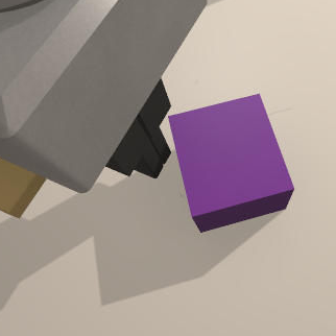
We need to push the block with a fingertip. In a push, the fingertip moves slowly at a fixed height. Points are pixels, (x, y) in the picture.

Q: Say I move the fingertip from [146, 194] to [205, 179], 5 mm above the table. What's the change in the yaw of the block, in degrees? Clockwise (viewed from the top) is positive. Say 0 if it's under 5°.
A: 0
